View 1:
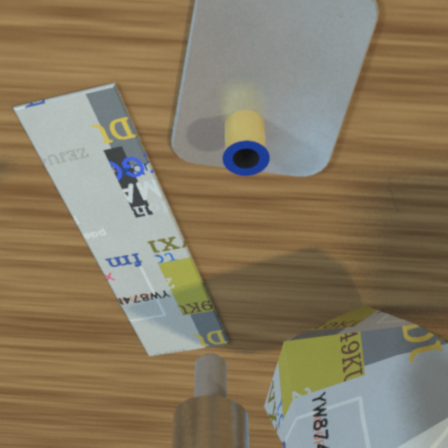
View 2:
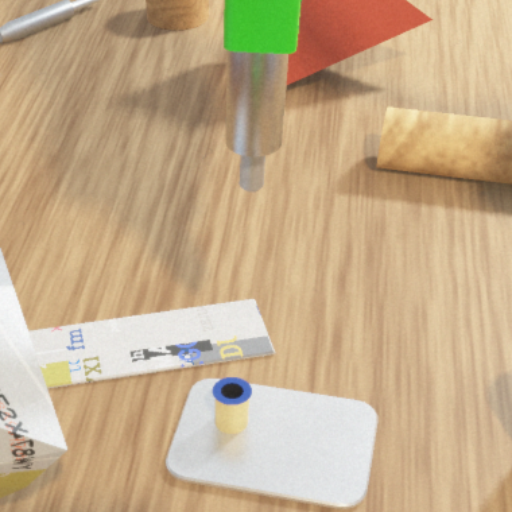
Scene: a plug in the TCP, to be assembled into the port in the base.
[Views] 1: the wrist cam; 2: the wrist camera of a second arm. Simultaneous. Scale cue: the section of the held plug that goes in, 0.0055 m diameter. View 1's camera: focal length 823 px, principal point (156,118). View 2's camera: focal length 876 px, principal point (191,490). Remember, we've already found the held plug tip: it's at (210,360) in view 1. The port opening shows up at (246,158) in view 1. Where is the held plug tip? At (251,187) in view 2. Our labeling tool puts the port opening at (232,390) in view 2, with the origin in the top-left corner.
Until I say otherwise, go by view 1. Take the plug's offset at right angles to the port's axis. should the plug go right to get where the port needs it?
yes
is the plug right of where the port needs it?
no
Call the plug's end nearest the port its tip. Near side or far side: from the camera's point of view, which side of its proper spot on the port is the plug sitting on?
Near side
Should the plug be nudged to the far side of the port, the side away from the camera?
Yes
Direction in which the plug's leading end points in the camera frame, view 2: [0.01, 0.63, 0.77]
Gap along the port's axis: 56.5 mm
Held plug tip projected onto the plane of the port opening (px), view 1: (211,148)
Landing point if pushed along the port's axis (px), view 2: (244,371)
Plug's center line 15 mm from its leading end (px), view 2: (254,124)
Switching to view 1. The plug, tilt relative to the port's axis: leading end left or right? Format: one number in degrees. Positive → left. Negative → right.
-0.2
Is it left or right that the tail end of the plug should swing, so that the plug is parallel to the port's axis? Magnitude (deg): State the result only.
0.2 degrees right
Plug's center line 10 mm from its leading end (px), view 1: (210,411)
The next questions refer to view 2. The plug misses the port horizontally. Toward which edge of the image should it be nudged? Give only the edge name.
left
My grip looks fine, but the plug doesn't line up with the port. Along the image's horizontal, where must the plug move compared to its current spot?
To the left of it.
